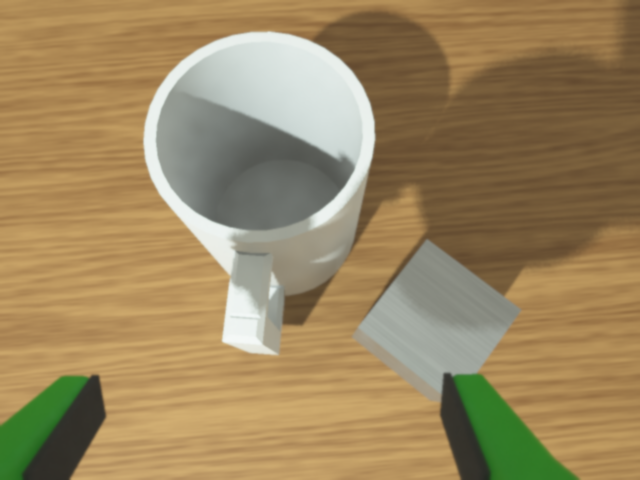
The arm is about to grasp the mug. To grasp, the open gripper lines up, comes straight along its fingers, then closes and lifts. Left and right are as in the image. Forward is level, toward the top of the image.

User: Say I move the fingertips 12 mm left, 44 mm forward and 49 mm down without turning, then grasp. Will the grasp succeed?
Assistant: Yes
